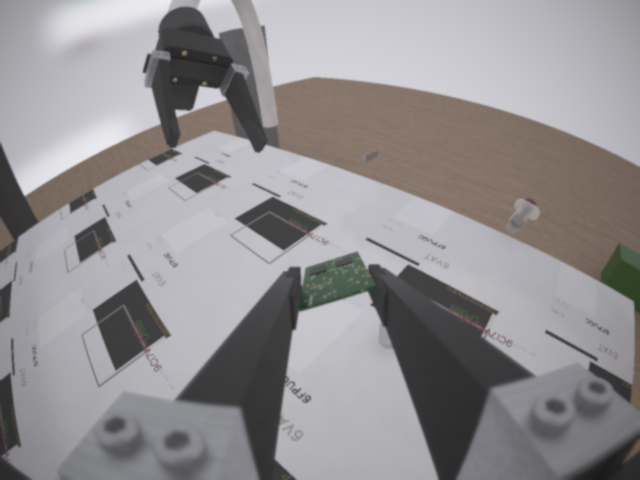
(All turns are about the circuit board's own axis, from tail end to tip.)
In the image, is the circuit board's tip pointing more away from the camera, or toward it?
Away

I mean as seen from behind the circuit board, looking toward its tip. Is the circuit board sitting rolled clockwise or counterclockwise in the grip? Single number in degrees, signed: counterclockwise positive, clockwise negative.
16
